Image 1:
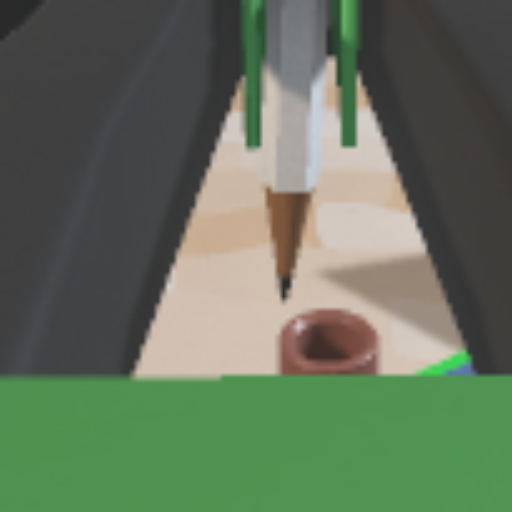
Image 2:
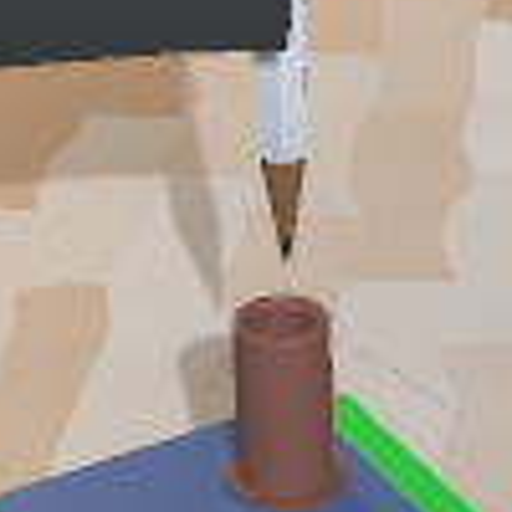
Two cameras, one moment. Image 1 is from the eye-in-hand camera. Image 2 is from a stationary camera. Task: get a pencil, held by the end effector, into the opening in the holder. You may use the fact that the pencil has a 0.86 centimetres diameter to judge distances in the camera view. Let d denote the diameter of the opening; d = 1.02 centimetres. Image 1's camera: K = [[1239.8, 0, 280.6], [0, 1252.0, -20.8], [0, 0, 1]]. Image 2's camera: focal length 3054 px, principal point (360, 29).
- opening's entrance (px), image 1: (328, 337)
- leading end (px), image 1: (284, 299)
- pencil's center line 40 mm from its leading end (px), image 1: (295, 43)
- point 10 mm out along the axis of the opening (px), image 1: (328, 277)
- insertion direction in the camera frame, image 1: [0.02, 0.94, 0.34]
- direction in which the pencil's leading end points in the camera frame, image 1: [-0.04, 0.94, 0.34]
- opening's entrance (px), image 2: (281, 317)
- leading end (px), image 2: (286, 260)
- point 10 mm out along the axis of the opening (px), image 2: (279, 260)
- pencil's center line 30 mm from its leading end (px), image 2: (280, 88)
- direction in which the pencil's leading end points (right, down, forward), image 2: [0.02, 0.88, 0.48]
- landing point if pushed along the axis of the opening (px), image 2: (287, 295)
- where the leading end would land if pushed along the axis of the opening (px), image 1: (284, 335)

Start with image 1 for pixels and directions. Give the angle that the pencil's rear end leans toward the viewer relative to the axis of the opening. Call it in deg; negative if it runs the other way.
0

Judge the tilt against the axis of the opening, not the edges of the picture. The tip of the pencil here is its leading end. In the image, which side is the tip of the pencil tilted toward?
Left

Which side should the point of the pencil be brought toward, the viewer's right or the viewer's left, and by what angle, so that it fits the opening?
The viewer's right, 3°

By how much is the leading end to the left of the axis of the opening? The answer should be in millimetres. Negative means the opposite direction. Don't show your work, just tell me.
6.5

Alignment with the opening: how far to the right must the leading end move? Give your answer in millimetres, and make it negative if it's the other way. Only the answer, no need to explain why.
6.5
